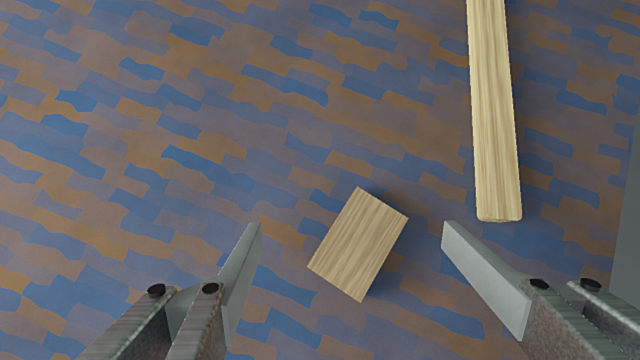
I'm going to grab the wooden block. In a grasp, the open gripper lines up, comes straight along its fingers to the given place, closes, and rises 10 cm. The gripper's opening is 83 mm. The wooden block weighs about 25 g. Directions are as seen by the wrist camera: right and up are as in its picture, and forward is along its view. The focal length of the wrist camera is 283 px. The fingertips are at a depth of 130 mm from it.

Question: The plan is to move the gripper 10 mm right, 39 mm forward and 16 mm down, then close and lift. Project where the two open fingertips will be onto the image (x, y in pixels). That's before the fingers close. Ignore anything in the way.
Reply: (293, 249) and (431, 247)

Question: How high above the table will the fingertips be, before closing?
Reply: 22 mm

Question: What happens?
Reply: It slips out of the fingers as they lift.
